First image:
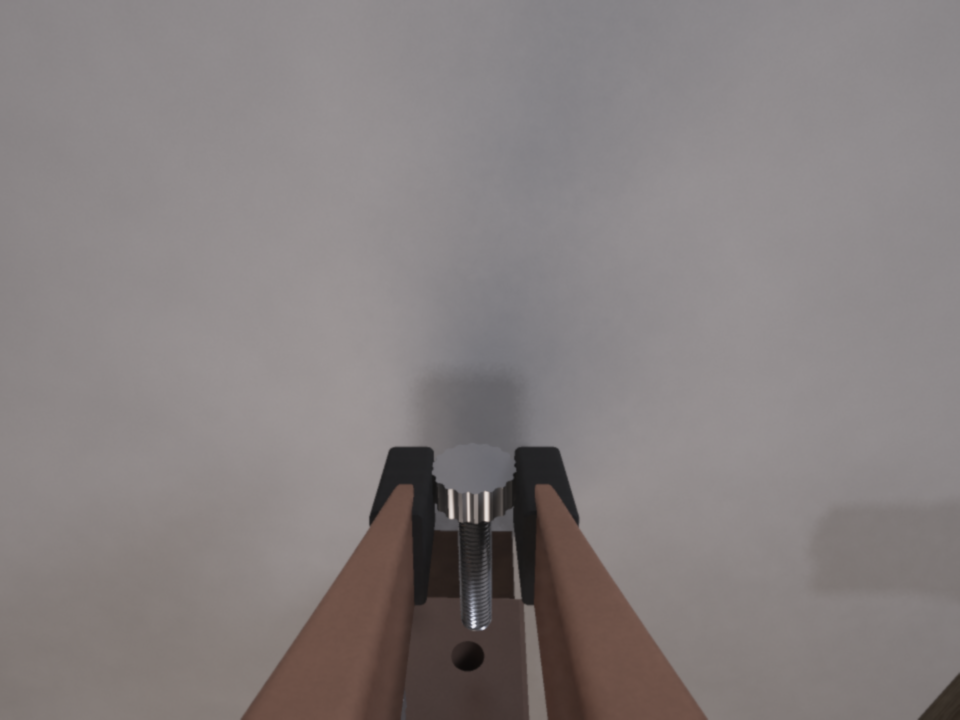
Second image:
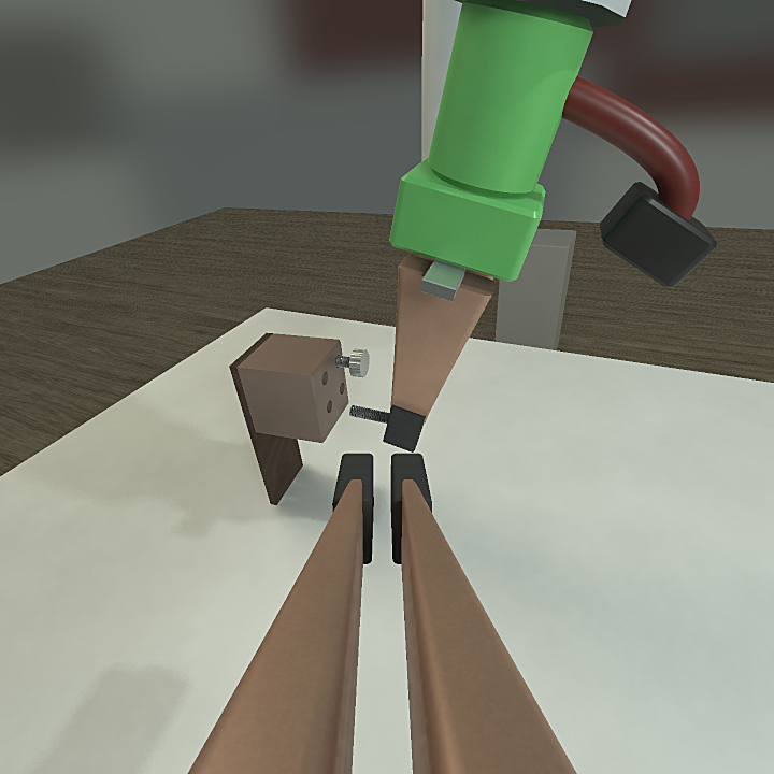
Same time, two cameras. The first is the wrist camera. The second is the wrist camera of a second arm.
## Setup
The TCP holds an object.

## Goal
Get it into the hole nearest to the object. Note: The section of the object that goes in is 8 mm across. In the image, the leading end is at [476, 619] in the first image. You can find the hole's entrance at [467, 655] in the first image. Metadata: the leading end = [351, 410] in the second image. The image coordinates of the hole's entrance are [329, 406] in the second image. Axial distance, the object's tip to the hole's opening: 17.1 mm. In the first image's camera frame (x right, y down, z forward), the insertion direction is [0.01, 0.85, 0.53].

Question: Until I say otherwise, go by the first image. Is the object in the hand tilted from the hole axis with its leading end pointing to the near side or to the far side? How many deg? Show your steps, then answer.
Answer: If it were straight, the object would be seen about 36° from end-on
It's seen about 42° from end-on
Its back end leans 42 - 36 = 6° to the far side, so its leading end points to the near side
=> near side, 6 degrees

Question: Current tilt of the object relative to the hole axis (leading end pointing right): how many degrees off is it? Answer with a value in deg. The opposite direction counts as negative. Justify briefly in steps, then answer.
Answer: Leading end at [476, 619]
30 mm back along its center line: [474, 528]
If it were straight, that would be at [475, 536]
The difference has a component of 0.7 px left
At about 4.27 px/mm, that's 0.7 / 4.27 = 0.2 mm
Its back end leans asin(0.2 / 30) = 0° that way
=> 0

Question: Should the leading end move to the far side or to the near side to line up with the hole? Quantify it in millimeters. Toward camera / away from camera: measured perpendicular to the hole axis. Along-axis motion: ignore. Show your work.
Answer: The first image: leading end at [476, 619], hole at [467, 655]
The second image: leading end at [351, 410], hole at [329, 406]
Let g be the gap along the axis, d the offset away from the first image's camera, and s the offset to the right in the first image
s ≈ 2.3 mm
In the first image it looks 8.5 mm out along the axis: 0.55 g + 0.83 d - 0.01 s = 8.5
In the second image it looks 14.7 mm out along the axis: 0.92 g + 0.26 d - 0.3 s = 14.7
Solving: g = 17.0 mm, d = -1.0 mm
=> far side, 1.0 mm
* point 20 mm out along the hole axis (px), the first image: [466, 608]
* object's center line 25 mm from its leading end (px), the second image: [387, 417]
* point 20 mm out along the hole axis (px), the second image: [356, 410]
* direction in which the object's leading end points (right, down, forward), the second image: [-0.95, -0.19, 0.23]
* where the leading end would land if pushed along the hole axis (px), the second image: [328, 407]
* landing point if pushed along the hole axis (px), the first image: [476, 659]
